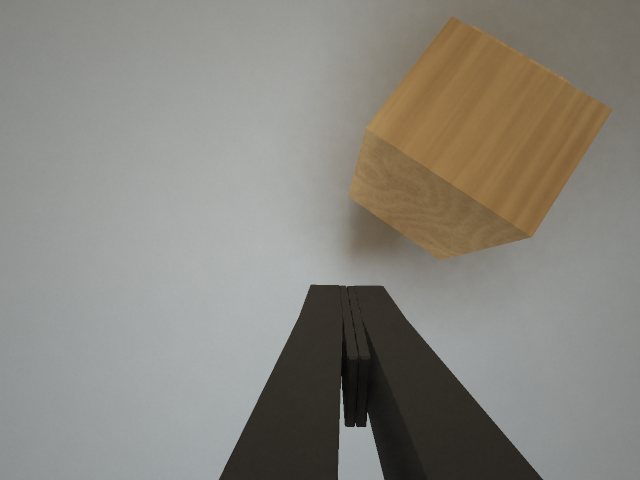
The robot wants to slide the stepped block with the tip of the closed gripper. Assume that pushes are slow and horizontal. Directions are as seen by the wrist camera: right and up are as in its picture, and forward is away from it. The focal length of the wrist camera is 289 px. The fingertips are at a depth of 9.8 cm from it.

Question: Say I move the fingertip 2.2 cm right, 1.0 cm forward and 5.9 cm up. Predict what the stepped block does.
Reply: It slides, and turns clockwise by about 15° (seen from above).

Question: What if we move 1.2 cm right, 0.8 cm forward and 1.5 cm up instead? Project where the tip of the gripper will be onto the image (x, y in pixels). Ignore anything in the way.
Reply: (377, 264)
